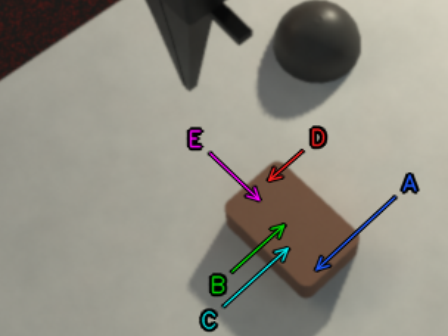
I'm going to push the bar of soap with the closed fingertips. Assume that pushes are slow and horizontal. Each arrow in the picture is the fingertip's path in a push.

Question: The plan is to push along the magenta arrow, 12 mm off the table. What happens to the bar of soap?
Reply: It slides along with almost no turn.
